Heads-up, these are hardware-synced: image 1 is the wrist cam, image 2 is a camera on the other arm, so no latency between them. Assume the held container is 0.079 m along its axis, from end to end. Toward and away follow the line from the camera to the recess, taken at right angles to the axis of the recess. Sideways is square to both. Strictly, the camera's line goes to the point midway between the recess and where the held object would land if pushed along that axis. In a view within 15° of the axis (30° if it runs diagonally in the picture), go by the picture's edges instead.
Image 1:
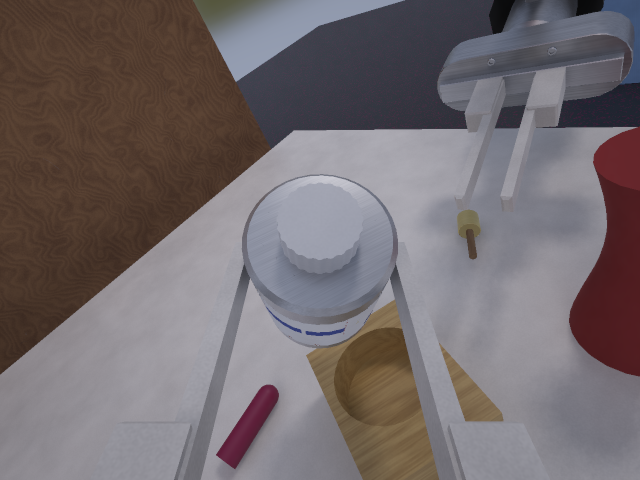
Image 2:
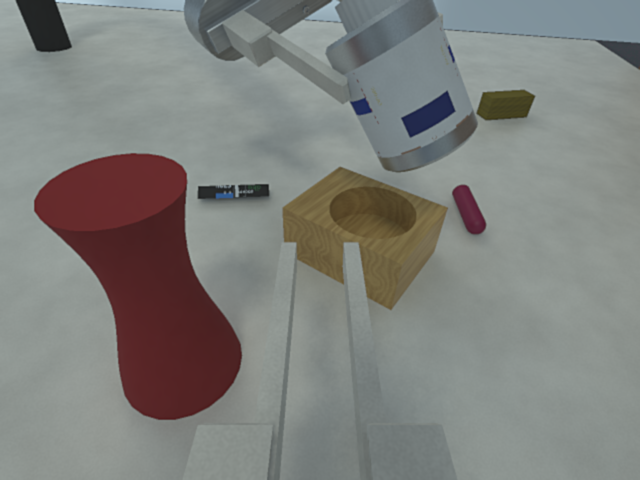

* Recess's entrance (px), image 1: (383, 371)
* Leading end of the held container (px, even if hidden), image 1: (319, 295)
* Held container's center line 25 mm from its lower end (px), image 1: (319, 278)
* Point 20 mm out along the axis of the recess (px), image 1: (371, 350)
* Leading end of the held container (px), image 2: (428, 146)
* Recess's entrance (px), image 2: (372, 210)
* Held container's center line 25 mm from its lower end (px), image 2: (409, 103)
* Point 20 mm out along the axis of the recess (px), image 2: (376, 182)
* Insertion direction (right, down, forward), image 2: [-0.03, 0.75, 0.66]
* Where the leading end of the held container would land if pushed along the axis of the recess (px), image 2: (411, 218)
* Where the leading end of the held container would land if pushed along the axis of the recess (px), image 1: (351, 348)
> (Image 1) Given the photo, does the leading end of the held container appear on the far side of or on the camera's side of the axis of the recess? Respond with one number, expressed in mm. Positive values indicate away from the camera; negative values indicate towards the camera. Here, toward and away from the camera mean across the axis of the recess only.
22.6
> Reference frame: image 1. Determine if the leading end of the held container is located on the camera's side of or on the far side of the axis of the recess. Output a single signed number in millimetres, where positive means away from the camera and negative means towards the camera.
22.6
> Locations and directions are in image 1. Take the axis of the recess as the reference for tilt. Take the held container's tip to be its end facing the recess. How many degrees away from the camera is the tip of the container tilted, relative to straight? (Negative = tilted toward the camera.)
32.9°
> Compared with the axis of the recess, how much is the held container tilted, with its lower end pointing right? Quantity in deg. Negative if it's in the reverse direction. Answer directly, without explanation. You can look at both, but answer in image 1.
-9.2
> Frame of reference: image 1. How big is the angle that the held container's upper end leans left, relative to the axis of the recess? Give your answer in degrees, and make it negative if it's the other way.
-9.2
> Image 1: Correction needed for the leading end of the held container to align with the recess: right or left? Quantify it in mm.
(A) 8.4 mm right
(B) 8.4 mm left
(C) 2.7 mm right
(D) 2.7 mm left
A
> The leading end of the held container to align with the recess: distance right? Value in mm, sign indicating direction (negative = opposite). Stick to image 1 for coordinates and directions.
8.4
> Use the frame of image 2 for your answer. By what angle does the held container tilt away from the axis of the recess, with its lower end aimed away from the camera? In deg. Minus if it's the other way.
-4.7
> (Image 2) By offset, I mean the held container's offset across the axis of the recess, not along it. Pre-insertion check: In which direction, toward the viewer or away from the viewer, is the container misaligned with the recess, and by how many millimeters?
Toward the viewer, 1.3 mm
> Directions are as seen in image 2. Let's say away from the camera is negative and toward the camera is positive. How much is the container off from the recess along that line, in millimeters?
+1.3 mm
